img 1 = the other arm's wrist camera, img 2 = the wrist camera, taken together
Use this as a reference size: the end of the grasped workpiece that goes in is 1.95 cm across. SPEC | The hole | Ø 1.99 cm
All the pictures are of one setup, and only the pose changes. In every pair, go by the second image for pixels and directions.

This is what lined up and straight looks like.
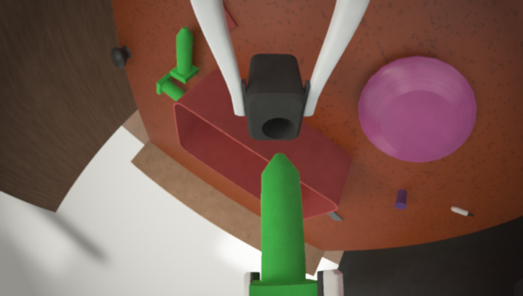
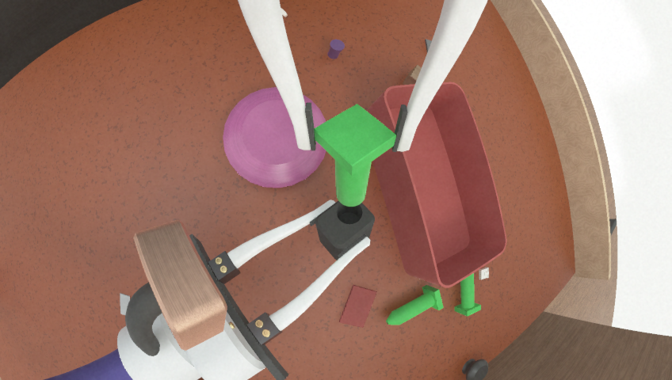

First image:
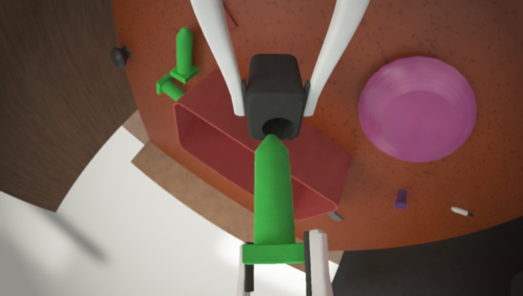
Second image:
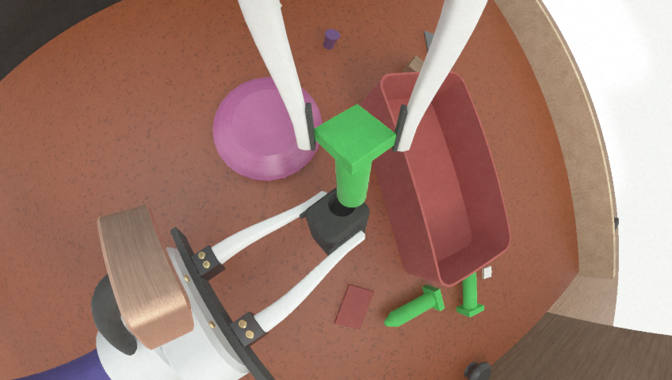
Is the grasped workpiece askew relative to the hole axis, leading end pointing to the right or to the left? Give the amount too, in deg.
0.4° right
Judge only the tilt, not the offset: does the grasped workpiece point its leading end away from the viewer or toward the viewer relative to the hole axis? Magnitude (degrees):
0.6° toward
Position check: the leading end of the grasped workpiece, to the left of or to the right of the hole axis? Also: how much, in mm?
6.3 mm right
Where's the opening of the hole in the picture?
(342, 203)
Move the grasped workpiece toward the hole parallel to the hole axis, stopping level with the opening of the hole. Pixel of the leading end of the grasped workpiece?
(351, 203)
